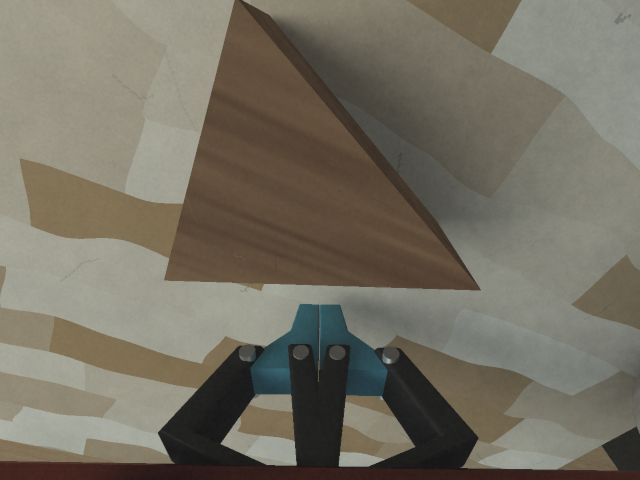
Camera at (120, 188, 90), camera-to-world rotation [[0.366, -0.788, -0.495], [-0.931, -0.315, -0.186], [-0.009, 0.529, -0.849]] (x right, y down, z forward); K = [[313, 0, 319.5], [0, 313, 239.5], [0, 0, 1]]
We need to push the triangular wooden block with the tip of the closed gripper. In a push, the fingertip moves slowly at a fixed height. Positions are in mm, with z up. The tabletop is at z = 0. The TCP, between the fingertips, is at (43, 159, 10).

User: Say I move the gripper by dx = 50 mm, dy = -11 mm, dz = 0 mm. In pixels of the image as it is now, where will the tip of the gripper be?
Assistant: (418, 209)

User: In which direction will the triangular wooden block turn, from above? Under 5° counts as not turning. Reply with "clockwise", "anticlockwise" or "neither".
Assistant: anticlockwise
